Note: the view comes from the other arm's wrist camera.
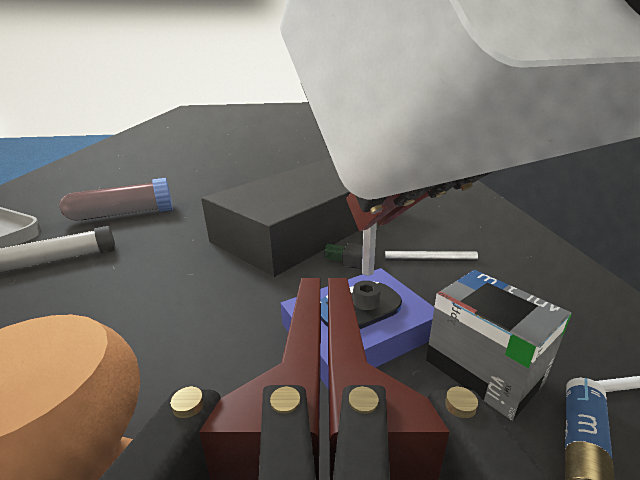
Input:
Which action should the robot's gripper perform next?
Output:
It's lined up and straight, so slide it straight in.
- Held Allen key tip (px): (367,272)
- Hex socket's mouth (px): (366,287)
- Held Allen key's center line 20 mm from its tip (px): (369,239)
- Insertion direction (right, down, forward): [0.02, 0.88, 0.47]
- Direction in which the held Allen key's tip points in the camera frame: [0.02, 0.88, 0.47]
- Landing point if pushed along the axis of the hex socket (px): (366,288)
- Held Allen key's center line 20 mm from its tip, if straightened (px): (369,239)
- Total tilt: 0°
